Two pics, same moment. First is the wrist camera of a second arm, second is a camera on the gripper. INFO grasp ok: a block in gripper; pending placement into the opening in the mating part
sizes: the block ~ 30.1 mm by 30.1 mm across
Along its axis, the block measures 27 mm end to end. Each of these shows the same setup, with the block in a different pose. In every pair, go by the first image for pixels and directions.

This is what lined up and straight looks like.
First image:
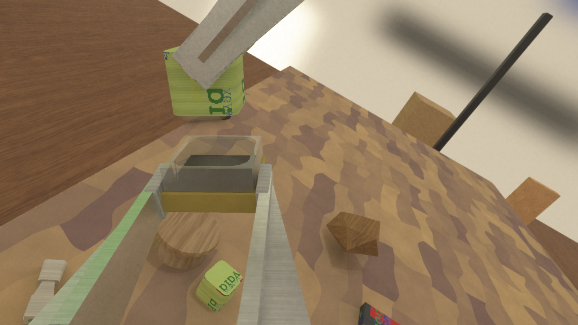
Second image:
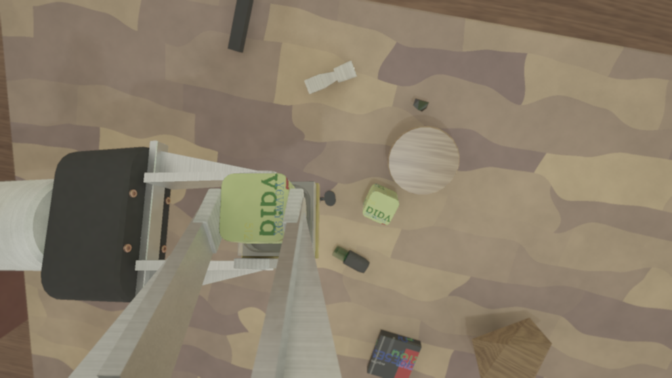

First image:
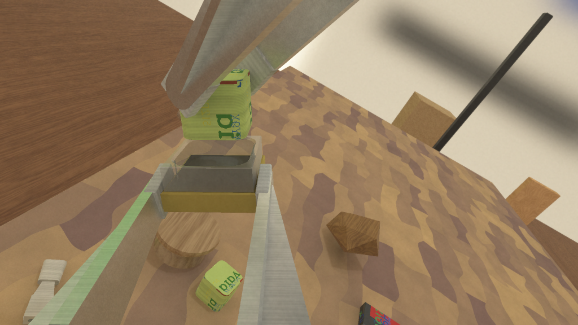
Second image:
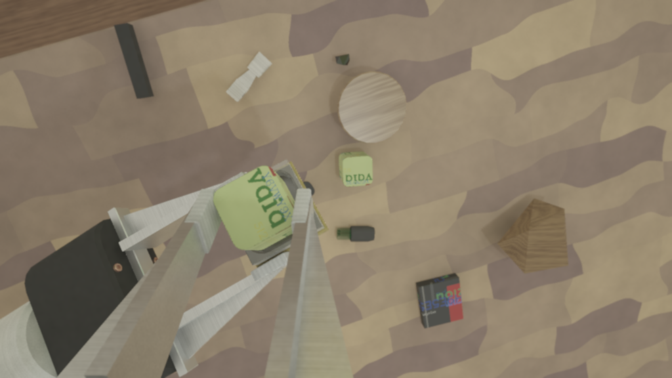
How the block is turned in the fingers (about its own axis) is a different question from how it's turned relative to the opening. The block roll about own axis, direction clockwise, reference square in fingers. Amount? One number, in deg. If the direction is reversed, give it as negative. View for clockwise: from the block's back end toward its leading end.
-29

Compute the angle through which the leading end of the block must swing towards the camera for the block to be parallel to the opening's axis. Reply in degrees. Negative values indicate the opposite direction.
0

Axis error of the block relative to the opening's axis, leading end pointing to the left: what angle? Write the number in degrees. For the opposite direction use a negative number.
0
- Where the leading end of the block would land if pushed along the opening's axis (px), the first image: (222, 149)
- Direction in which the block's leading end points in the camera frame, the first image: [0.00, 0.90, 0.43]
